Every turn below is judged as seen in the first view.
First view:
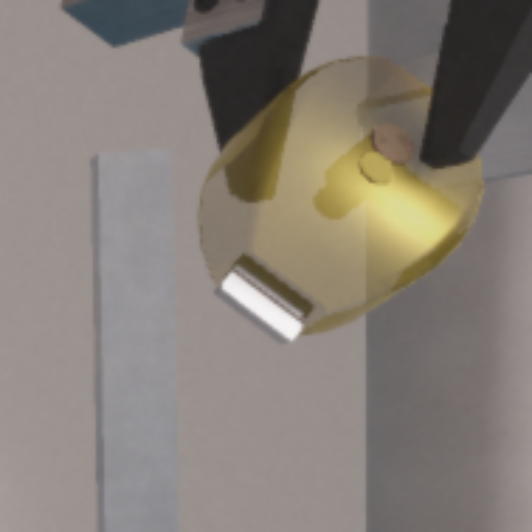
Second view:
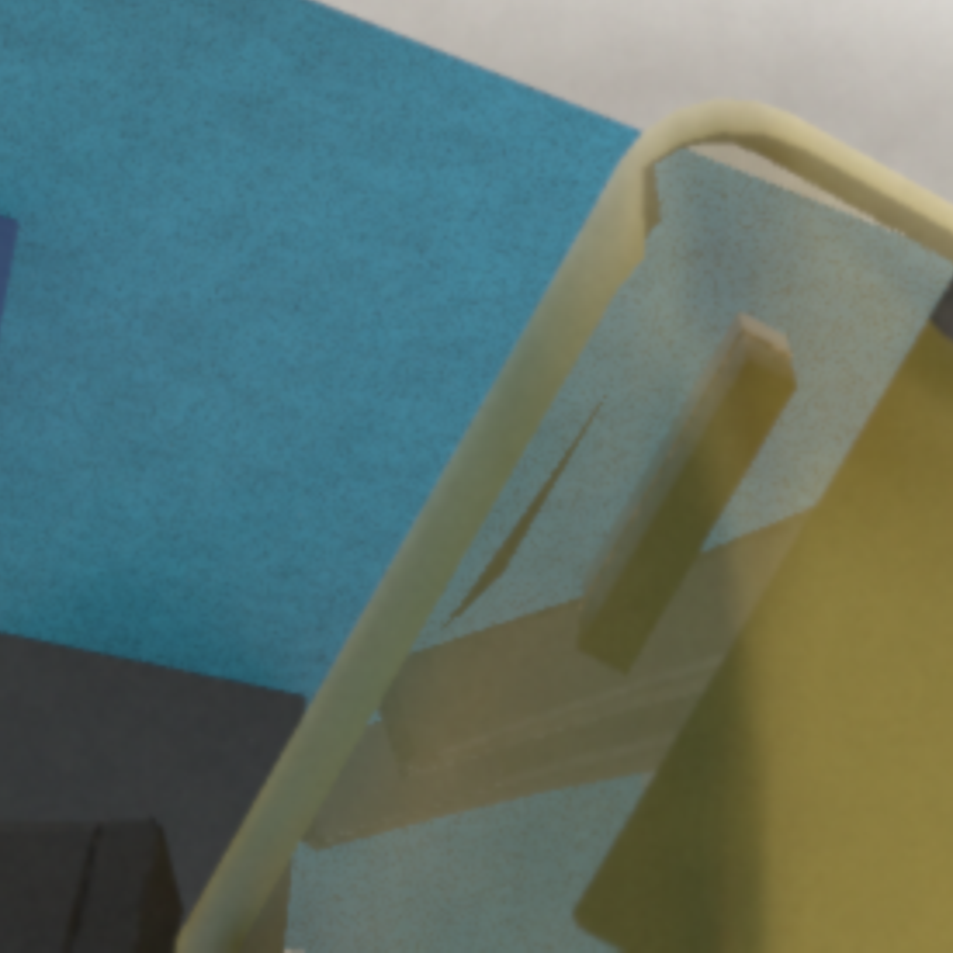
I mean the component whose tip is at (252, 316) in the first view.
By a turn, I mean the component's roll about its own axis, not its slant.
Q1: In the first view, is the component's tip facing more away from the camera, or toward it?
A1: toward

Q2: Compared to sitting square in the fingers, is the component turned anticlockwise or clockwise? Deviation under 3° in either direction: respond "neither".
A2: anticlockwise
